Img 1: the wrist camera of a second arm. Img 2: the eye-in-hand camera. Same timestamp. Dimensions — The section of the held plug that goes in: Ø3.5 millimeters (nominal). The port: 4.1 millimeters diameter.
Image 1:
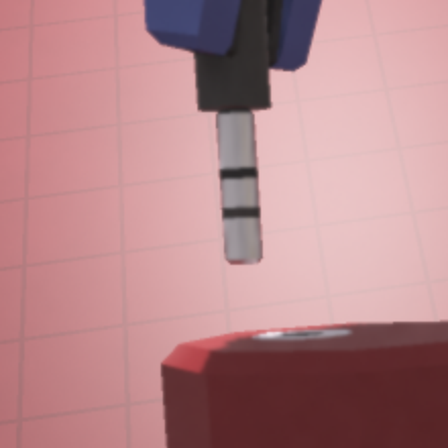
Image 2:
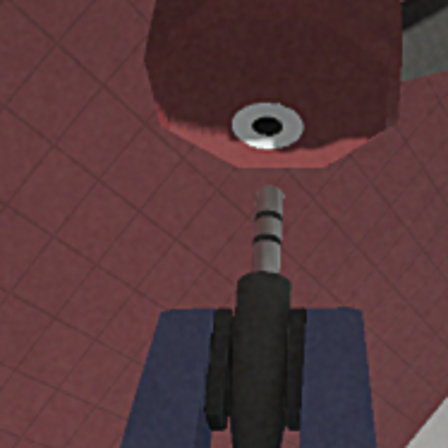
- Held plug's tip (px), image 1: (244, 264)
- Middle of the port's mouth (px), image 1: (302, 334)
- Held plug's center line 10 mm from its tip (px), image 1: (237, 153)
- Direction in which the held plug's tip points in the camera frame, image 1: [0.04, 0.99, 0.14]
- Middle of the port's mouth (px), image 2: (267, 126)
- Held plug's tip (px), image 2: (270, 191)
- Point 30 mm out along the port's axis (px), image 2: (253, 335)
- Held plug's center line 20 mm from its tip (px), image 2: (262, 329)
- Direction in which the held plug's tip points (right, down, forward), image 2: [-0.01, -0.90, 0.43]
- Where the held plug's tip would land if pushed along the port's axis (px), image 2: (272, 151)
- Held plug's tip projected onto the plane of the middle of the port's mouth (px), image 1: (249, 336)
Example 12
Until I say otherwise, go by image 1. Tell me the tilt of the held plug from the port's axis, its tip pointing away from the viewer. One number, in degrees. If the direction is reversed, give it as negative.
0
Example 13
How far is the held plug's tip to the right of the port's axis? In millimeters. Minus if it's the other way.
-5
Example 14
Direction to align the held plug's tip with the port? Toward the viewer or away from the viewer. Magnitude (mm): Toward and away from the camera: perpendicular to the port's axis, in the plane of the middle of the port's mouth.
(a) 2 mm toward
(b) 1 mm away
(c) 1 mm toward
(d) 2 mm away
a
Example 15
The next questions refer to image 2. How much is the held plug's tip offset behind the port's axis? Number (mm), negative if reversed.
5
